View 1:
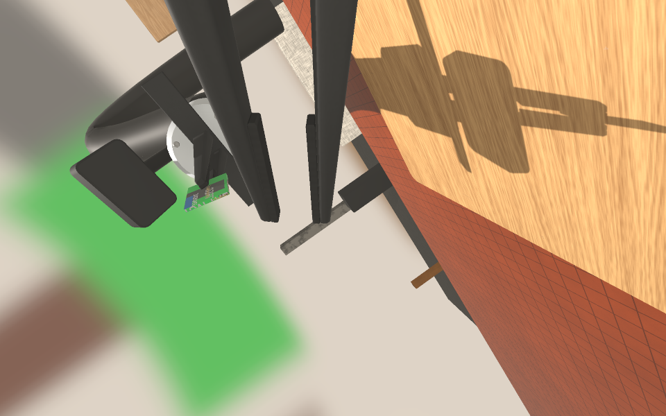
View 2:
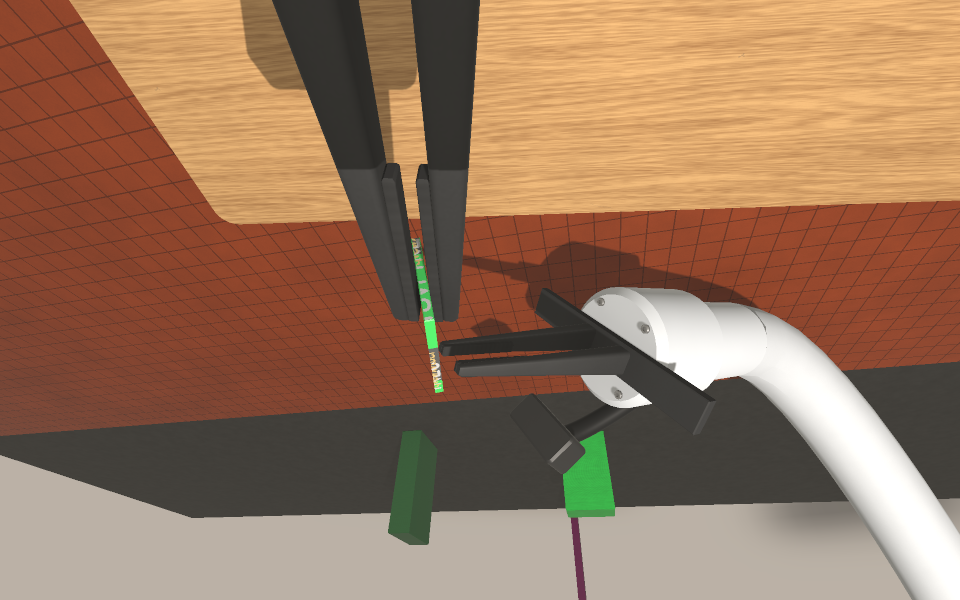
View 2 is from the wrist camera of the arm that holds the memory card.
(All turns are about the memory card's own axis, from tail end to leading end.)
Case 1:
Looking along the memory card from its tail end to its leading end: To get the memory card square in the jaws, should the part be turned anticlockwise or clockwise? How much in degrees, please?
Clockwise, 14°
